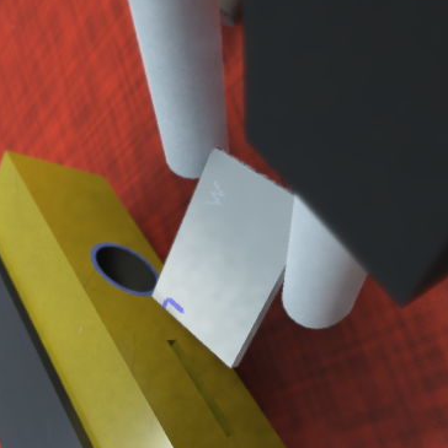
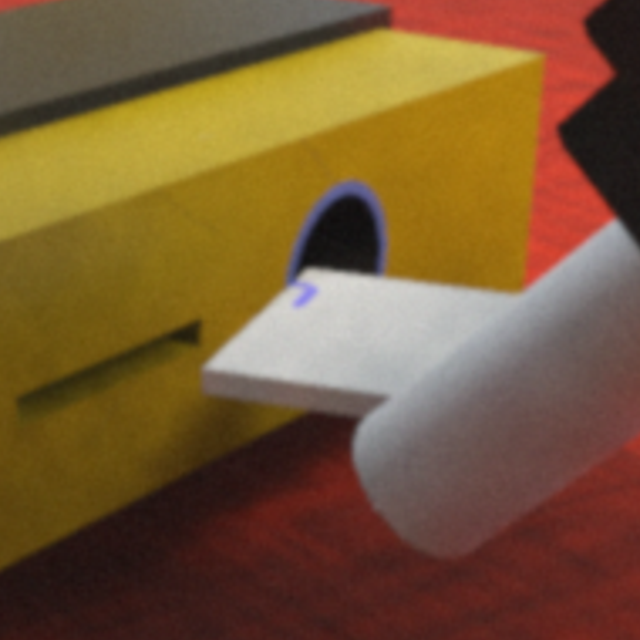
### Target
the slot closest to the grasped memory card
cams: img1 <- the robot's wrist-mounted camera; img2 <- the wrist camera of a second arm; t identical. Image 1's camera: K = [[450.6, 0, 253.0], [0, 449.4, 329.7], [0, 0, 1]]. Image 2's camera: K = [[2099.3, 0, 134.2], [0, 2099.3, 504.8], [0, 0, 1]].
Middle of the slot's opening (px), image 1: (200, 385)
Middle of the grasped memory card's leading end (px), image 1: (192, 330)
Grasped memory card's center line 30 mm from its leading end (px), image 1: (259, 186)
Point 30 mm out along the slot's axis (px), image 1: (291, 282)
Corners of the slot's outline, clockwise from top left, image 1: (166, 340), (176, 339), (236, 434), (227, 437)
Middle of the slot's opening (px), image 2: (113, 371)
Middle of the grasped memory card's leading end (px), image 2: (256, 327)
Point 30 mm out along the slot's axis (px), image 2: (428, 460)
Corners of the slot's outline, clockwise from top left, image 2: (15, 397), (201, 317), (200, 348), (16, 430)
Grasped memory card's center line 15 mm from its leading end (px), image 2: (432, 351)
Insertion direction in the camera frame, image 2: [-0.79, -0.26, 0.55]
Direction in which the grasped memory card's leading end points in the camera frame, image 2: [-0.91, -0.16, 0.38]
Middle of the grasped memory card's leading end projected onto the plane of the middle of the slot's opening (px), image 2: (167, 304)
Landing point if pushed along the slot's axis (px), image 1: (169, 359)
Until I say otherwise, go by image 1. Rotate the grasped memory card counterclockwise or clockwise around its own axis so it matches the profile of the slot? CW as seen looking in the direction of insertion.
Clockwise
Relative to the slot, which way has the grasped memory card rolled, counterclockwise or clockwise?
Counterclockwise
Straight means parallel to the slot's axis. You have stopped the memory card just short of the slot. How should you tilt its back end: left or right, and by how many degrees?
Right, 12°
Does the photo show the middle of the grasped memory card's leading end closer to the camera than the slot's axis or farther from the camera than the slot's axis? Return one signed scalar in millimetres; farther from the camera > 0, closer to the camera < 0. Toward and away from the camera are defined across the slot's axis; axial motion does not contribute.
0.1
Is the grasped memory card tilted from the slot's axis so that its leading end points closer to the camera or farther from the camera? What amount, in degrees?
Closer, 6°
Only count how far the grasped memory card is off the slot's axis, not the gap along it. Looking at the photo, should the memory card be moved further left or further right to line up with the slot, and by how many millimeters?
Further right, 8.4 mm
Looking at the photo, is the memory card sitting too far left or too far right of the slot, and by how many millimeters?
Too far left, 8.4 mm
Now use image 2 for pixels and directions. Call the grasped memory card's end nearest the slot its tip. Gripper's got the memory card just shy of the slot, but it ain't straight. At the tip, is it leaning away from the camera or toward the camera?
Toward
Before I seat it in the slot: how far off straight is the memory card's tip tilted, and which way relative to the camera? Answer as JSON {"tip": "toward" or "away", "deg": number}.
{"tip": "toward", "deg": 12}
